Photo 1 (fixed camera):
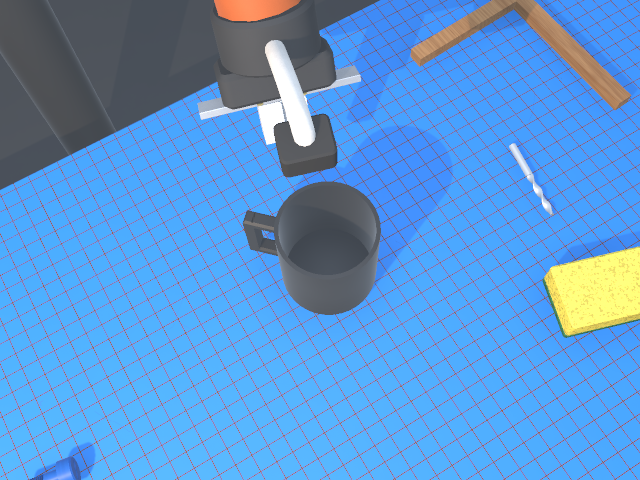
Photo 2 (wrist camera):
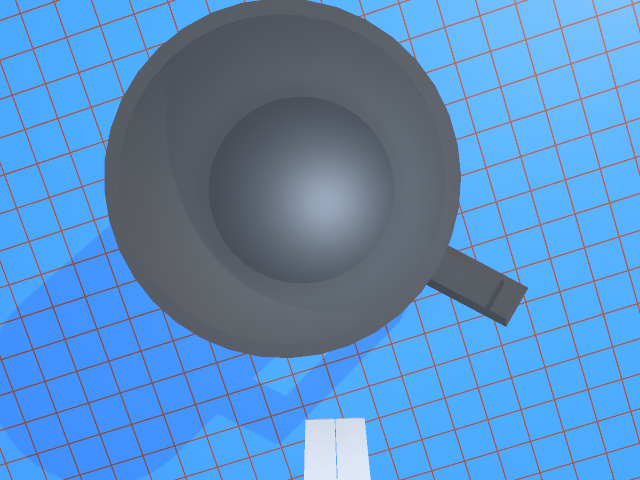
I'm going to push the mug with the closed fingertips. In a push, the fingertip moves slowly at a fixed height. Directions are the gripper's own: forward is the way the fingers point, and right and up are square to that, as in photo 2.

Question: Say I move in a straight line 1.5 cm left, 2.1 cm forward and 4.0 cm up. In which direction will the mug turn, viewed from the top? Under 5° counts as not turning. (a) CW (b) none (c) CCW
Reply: a

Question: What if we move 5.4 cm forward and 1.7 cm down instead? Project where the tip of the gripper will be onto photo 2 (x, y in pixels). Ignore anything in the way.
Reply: (332, 338)

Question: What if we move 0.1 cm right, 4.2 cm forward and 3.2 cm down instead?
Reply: (337, 389)

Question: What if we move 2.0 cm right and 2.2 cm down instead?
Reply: (407, 479)

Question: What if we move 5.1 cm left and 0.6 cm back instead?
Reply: (140, 458)
